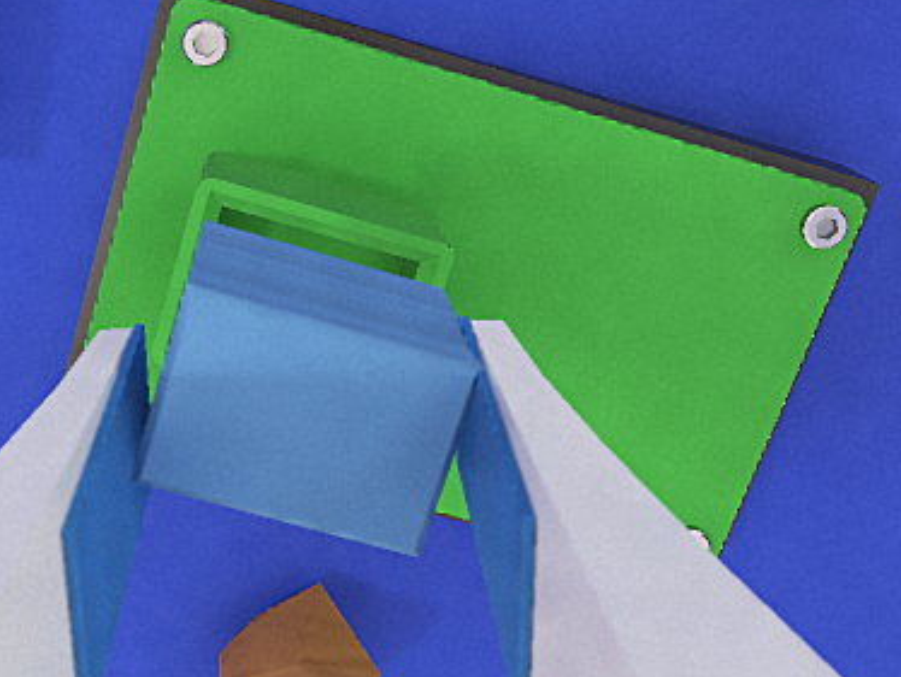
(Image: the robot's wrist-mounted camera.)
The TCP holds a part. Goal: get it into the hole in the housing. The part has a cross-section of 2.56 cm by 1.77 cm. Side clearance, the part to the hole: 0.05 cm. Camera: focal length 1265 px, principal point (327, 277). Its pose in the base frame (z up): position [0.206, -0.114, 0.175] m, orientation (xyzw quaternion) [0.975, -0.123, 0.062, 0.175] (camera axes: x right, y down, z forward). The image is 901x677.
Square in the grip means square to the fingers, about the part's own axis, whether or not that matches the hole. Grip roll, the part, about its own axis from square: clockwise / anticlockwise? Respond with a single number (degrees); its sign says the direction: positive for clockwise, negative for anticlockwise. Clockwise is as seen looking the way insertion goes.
18

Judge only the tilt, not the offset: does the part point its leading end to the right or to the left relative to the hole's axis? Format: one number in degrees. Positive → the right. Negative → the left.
-1

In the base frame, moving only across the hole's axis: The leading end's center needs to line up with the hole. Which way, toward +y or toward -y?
-y

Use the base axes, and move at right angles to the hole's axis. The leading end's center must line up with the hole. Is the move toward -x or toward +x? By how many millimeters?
1 mm -x

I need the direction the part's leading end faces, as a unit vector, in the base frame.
[0.10, -0.12, -0.99]

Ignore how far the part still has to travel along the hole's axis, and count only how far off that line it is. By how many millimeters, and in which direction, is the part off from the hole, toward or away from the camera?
7 mm toward the camera

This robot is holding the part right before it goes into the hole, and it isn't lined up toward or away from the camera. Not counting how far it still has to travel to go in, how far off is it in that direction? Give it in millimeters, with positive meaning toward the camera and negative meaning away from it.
+7 mm

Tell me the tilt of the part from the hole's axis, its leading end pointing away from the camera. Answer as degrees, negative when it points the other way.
3

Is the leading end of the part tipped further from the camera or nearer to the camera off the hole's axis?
Further

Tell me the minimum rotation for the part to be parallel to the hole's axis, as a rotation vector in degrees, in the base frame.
[3, -2, 0]
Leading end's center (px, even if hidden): (299, 331)
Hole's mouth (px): (301, 305)
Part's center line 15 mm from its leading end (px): (303, 376)
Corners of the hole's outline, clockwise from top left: (220, 209), (421, 266), (378, 397), (182, 344)
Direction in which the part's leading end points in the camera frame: [-0.04, -0.23, 0.97]
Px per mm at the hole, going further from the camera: 7.4
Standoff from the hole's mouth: 29 mm
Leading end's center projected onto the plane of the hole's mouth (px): (299, 256)
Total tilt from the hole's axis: 3°
